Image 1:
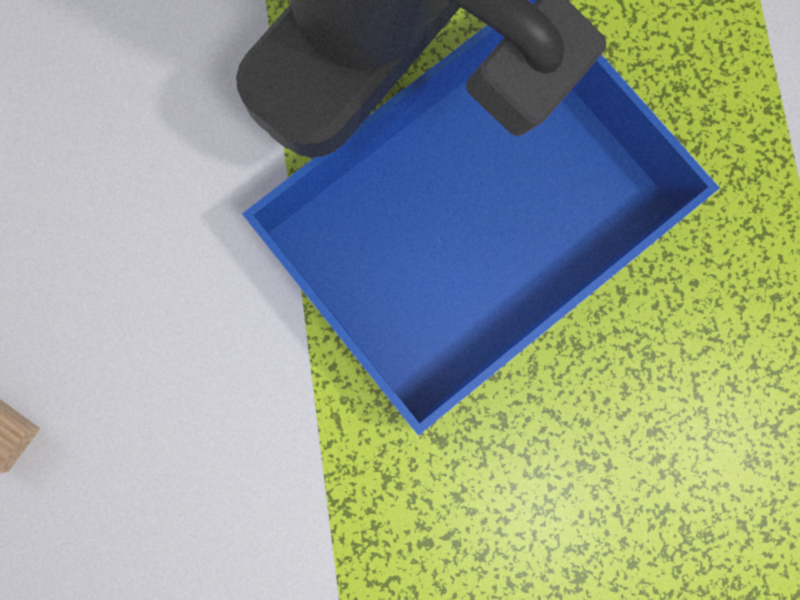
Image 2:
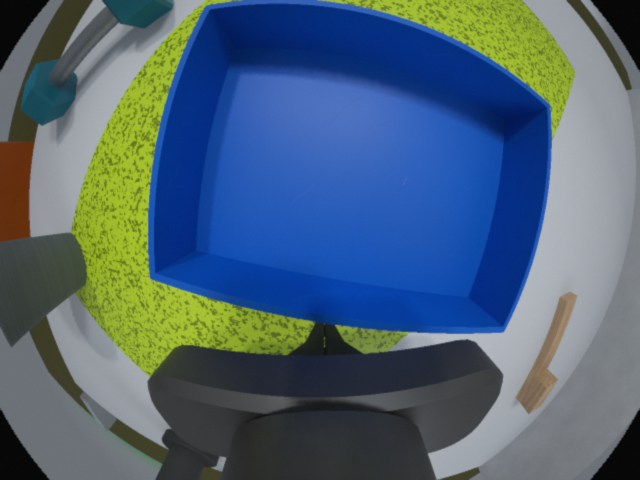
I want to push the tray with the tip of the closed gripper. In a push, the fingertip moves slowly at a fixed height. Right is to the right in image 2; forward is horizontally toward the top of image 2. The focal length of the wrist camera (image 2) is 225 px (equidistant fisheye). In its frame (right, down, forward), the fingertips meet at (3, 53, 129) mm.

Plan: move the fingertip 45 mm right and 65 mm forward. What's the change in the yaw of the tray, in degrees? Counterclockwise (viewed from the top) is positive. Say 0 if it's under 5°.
21

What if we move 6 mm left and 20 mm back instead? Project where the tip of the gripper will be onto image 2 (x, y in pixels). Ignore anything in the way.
(314, 351)

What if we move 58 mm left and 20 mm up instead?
(221, 340)
